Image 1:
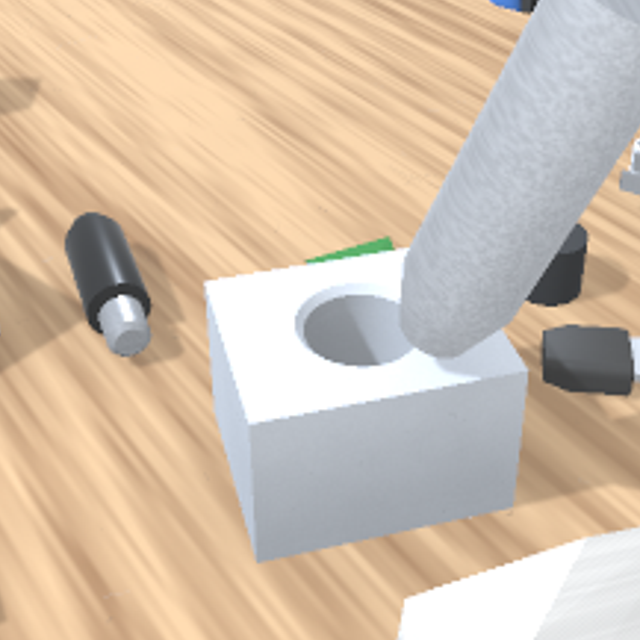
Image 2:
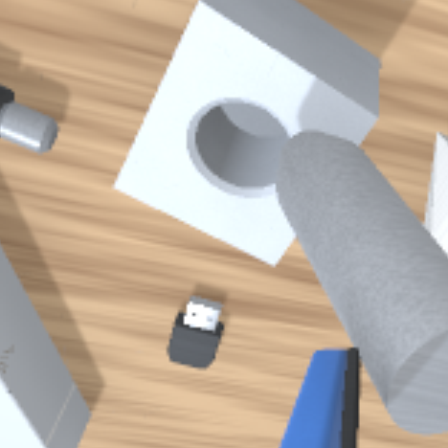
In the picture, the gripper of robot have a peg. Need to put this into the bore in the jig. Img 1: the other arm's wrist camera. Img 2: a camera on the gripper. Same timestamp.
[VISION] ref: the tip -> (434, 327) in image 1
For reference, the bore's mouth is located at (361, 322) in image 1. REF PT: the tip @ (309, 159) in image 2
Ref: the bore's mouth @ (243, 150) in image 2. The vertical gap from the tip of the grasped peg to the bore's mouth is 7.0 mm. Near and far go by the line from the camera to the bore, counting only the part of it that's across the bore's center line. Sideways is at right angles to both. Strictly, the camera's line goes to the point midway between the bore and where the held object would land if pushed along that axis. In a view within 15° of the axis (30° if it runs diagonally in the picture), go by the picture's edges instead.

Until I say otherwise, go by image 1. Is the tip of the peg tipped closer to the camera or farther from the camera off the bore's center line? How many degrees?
Farther, 10.8°
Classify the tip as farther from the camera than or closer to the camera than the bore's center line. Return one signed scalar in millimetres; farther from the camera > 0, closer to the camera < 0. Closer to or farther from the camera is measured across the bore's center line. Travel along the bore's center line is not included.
-9.4
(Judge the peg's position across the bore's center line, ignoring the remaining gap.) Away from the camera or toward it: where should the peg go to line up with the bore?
Away from it
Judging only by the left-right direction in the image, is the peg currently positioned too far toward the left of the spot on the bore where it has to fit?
No
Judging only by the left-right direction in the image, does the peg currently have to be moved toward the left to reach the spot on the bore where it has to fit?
Yes
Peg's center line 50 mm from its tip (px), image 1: (537, 153)
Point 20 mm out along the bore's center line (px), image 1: (362, 246)
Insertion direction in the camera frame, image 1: [0.02, 0.85, 0.53]
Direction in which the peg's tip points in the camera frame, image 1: [-0.28, 0.69, 0.67]
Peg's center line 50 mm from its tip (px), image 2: (377, 263)
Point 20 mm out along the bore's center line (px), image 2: (230, 190)
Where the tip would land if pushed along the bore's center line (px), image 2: (311, 146)
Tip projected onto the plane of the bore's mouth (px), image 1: (433, 353)
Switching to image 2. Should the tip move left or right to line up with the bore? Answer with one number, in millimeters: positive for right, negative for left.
-16.4
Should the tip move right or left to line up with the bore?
Left
